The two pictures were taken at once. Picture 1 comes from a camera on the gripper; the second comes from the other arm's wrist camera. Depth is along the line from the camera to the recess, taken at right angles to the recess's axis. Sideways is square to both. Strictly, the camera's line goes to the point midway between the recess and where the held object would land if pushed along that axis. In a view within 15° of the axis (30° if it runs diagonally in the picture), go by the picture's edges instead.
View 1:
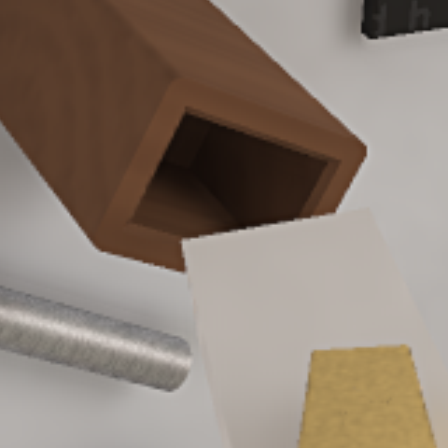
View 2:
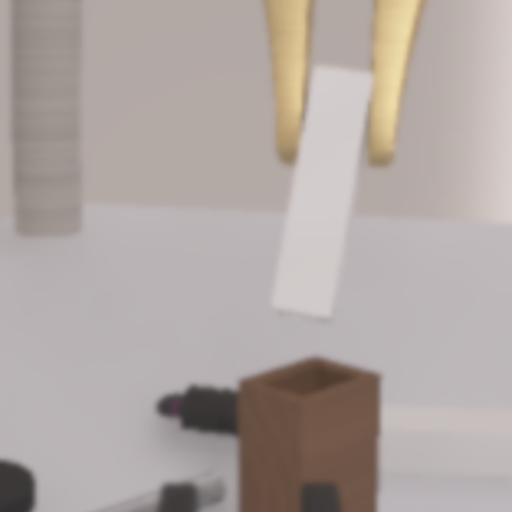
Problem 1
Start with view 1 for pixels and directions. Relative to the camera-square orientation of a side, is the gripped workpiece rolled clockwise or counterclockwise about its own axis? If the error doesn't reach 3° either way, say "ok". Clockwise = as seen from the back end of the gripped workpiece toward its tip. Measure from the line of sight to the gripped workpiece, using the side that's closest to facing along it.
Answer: clockwise

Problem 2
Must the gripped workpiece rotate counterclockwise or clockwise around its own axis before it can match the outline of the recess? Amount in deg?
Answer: clockwise, 36°

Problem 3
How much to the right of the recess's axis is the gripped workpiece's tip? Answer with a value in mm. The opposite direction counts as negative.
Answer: -2.3

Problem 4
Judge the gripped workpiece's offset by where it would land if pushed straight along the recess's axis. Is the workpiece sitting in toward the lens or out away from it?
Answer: out

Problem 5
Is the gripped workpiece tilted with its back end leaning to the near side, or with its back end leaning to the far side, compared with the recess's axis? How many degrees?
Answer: near side, 15°

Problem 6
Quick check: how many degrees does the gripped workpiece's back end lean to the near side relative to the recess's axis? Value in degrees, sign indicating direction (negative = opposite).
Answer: 15

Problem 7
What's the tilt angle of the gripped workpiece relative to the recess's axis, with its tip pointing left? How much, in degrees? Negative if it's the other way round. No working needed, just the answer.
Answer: -11

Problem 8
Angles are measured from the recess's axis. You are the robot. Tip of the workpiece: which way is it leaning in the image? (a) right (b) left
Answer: a
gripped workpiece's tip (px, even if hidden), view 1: [282, 275]
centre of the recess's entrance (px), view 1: [235, 195]
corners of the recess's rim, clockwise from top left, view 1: [188, 115], [332, 165], [277, 266], [132, 226]
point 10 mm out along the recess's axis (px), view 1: [270, 233]
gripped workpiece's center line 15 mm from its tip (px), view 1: [303, 337]
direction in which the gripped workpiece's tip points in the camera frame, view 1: [-0.23, -0.53, 0.82]
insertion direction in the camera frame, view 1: [-0.51, -0.56, 0.66]
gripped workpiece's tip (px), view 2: [303, 317]
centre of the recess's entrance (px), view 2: [310, 377]
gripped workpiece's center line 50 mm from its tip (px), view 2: [337, 128]
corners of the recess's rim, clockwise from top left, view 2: [257, 381], [316, 362], [361, 374], [302, 395]
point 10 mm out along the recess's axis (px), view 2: [310, 340]
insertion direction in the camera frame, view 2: [0.00, 0.98, 0.21]
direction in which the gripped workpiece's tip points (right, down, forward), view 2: [-0.18, 0.98, -0.06]
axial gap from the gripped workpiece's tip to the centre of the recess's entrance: 15.8 mm
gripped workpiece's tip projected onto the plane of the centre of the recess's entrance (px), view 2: [302, 375]
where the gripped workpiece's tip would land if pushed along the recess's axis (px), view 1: [226, 212]

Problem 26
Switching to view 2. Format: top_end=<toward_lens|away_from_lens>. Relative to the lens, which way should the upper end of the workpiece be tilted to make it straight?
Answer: top_end=toward_lens

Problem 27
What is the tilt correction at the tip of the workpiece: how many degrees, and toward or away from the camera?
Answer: 16° away from the camera
